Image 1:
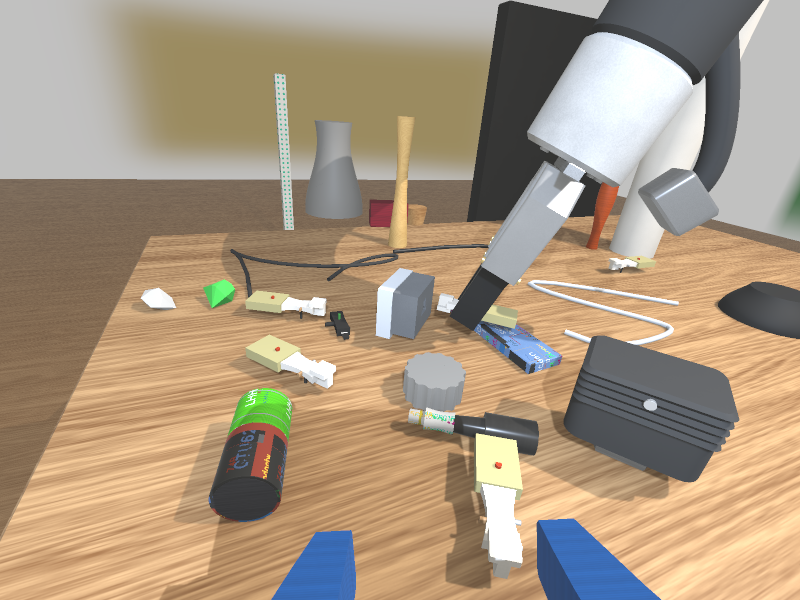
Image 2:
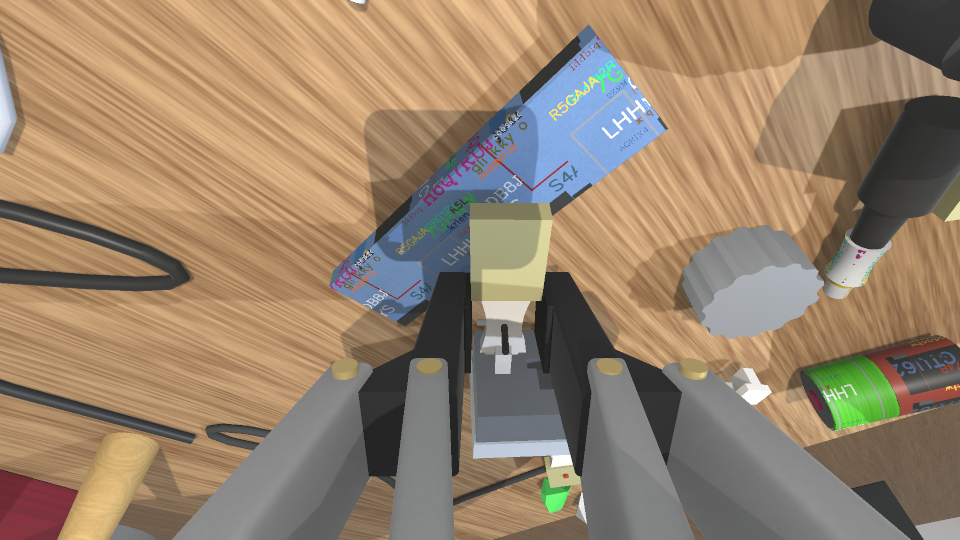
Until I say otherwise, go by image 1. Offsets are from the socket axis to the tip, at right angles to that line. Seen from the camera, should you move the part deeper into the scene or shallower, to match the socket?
Shallower

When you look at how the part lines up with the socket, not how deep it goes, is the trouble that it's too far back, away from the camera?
Yes

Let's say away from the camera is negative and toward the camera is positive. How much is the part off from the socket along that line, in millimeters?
-13.8 mm

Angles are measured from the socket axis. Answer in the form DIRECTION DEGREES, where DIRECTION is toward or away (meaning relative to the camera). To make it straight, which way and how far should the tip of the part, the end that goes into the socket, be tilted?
away 3

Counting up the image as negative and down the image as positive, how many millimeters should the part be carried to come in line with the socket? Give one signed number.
+6.2 mm
